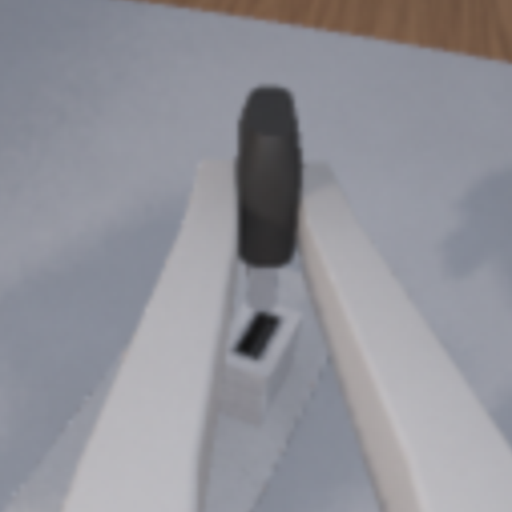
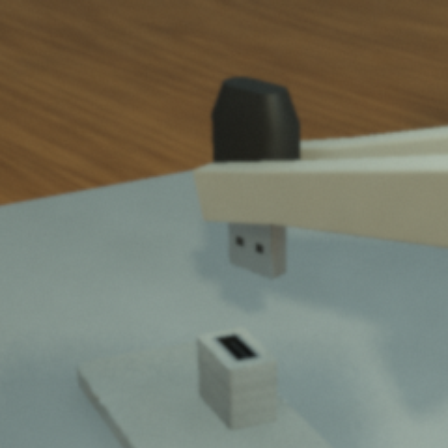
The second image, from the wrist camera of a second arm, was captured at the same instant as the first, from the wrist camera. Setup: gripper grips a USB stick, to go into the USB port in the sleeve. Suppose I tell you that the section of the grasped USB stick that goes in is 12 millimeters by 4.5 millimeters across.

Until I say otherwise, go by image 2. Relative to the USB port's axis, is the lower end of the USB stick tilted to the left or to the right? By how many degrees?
right, 1°
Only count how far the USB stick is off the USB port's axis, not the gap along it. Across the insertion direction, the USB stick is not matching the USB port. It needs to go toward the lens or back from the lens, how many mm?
Back from the lens, 6.8 mm.
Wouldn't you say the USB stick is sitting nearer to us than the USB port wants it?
Yes
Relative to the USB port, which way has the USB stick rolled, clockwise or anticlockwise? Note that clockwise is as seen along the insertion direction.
anticlockwise
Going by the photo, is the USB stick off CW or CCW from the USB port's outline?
It's off 24° CCW.
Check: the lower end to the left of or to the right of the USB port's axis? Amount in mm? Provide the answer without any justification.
right, 4.6 mm
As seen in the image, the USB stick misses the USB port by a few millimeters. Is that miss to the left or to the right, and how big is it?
To the right, 4.6 mm
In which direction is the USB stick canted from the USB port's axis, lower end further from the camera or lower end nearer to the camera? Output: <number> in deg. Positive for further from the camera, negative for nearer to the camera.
+3
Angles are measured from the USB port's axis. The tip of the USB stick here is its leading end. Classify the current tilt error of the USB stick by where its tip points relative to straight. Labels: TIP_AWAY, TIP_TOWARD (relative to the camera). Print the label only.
TIP_AWAY
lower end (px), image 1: (260, 284)
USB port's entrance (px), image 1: (258, 334)
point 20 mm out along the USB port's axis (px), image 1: (269, 256)
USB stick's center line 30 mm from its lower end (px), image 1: (270, 140)
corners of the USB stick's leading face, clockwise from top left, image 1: (246, 260), (272, 260), (275, 310), (247, 309)
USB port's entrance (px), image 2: (236, 347)
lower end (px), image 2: (257, 268)
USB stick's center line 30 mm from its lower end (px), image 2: (255, 116)
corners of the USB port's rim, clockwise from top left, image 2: (215, 338), (235, 334), (258, 356), (237, 360)
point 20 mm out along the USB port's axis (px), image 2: (235, 259)
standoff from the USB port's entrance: 20.6 mm
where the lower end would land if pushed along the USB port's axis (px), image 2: (257, 361)
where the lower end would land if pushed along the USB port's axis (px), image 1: (249, 365)
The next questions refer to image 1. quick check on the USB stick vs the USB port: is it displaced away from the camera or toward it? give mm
toward the camera, 8.2 mm
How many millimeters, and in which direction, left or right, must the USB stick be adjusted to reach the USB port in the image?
0.8 mm, right
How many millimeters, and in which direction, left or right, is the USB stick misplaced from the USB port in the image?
0.8 mm, left
